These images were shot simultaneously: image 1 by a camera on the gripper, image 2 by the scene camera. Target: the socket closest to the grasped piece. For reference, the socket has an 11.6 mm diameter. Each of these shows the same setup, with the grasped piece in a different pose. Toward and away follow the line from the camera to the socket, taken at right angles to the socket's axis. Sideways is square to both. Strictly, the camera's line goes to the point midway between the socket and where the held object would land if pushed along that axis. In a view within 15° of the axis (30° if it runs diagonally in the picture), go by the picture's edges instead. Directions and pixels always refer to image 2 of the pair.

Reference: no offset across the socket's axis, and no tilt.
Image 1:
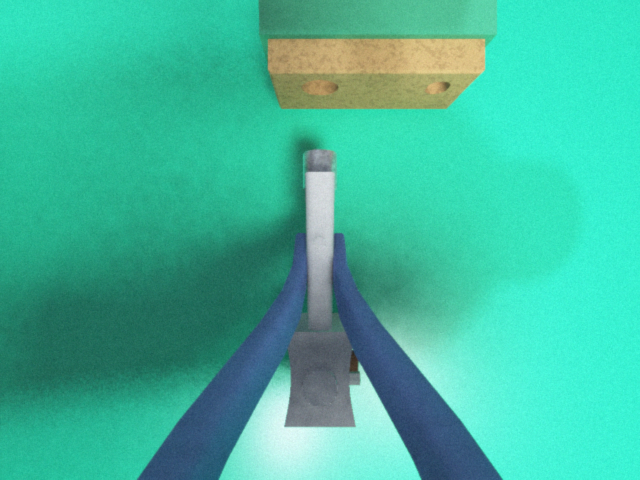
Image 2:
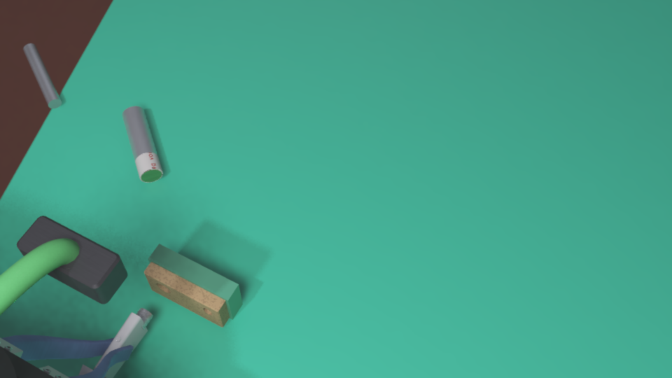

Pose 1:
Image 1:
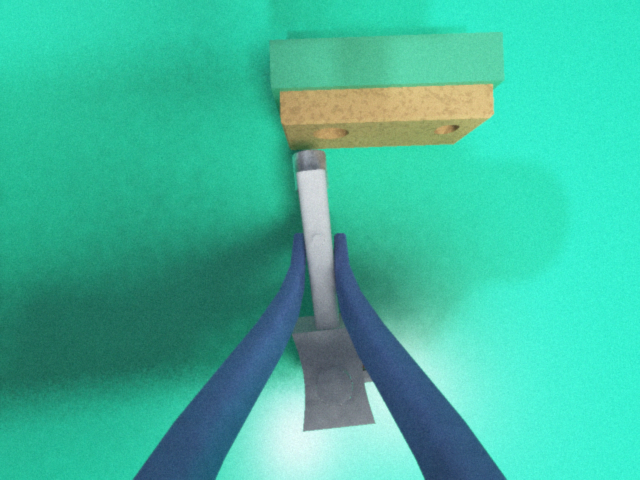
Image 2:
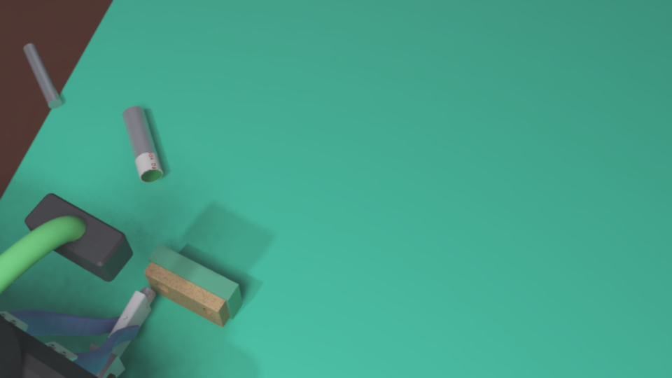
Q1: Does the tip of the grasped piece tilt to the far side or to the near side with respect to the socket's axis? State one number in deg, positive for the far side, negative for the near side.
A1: 3
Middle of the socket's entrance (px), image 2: (163, 288)
